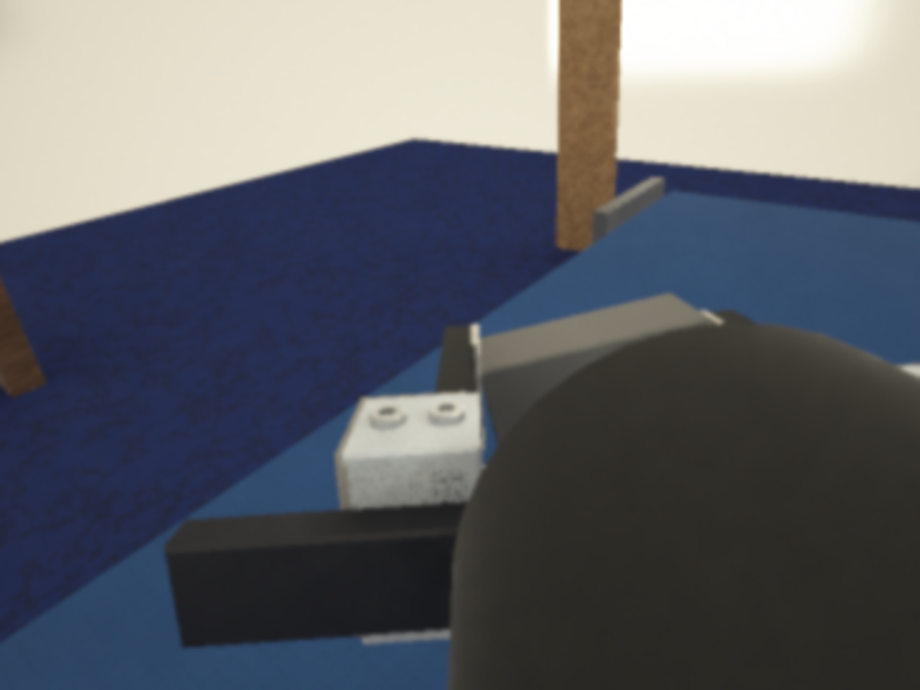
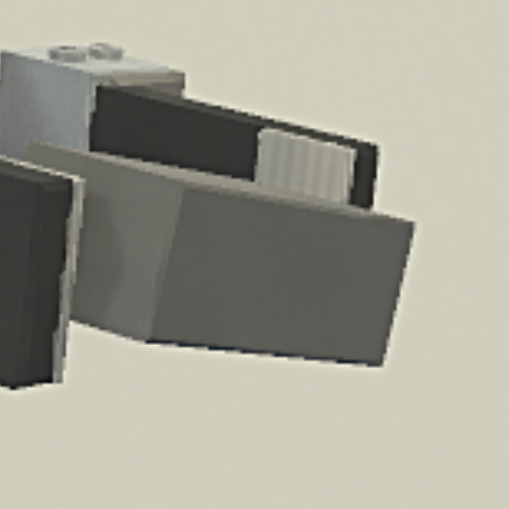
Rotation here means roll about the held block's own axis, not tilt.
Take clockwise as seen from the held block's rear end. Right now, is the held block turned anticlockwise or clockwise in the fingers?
Anticlockwise
